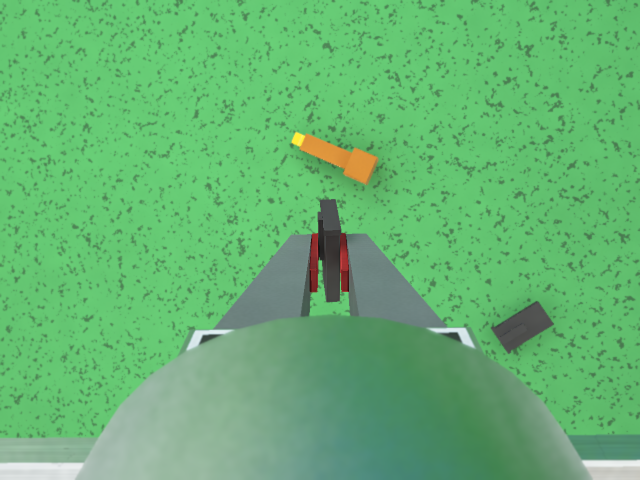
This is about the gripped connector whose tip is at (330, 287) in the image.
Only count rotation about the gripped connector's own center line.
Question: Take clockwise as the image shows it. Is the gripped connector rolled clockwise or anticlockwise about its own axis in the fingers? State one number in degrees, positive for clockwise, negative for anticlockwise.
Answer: -5
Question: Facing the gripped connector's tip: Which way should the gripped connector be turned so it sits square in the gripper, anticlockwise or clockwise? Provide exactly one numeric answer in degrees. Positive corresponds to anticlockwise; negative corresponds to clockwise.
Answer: 5
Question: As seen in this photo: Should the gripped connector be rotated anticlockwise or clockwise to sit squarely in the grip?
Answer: Clockwise
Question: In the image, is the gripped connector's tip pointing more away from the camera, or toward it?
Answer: Away
